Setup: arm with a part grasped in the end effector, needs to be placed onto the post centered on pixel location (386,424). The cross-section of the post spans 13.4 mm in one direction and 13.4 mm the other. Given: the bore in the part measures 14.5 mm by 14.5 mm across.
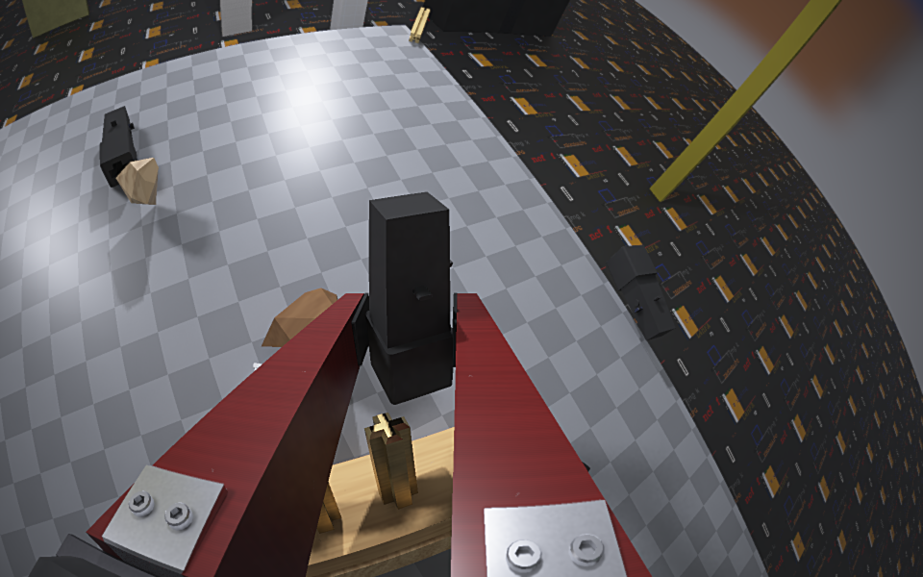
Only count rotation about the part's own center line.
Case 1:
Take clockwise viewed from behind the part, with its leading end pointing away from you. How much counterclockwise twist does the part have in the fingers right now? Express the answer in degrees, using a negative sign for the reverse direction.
28
